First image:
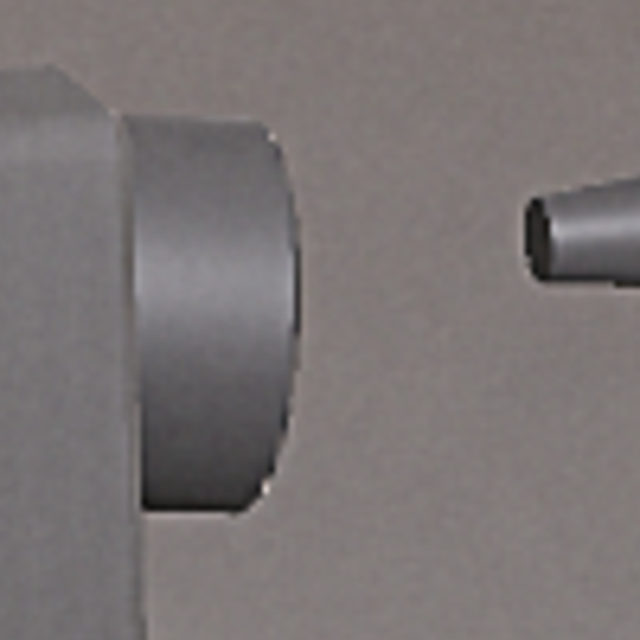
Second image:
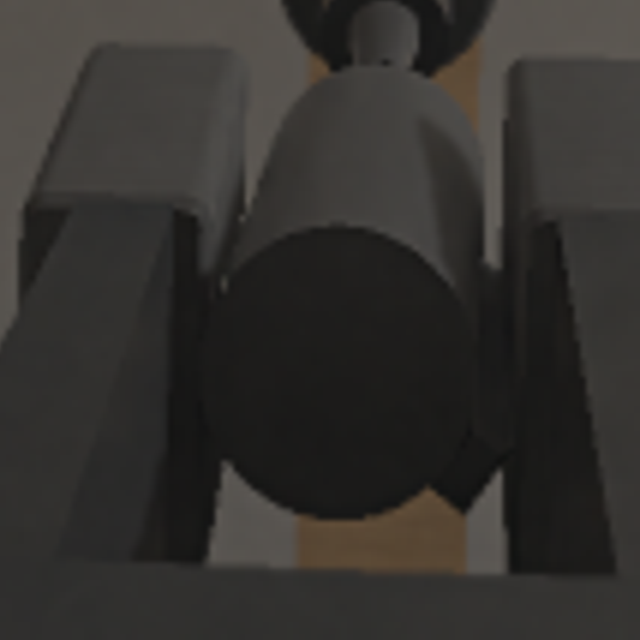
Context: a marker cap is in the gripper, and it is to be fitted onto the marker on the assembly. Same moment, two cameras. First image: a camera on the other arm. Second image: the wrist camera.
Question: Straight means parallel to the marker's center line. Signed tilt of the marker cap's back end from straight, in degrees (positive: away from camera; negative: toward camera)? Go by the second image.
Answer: -7°
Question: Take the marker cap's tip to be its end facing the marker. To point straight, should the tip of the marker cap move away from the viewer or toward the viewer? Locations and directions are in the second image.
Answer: toward
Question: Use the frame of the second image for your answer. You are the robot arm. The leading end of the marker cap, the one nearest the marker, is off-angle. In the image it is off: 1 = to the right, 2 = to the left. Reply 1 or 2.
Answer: 1
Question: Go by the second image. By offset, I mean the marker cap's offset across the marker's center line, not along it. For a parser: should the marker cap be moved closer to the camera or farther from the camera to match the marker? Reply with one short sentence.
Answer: It should be moved closer to the camera.
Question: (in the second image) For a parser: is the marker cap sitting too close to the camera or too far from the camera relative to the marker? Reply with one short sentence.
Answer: It is too far from the camera.
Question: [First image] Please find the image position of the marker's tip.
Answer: (538, 240)
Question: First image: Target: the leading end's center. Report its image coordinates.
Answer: (251, 315)
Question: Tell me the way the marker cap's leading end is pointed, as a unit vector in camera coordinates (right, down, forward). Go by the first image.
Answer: [0.97, 0.04, 0.22]
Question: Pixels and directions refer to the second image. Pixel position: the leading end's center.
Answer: (376, 176)
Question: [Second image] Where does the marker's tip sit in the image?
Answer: (381, 82)
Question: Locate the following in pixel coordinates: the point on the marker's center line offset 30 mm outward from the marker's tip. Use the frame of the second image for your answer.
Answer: (365, 324)
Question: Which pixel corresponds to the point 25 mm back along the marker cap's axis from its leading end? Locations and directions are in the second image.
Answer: (343, 343)
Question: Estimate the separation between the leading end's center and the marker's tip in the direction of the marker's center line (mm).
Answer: 9.7 mm
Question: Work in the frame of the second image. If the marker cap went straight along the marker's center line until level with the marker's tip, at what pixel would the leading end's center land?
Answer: (380, 108)
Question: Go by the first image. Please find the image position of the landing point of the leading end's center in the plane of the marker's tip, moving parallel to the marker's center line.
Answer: (538, 289)
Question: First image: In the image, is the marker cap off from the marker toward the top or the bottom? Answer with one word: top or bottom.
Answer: bottom
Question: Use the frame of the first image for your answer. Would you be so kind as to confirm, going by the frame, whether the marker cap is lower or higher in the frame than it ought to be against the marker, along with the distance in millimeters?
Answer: Lower, 1.6 mm
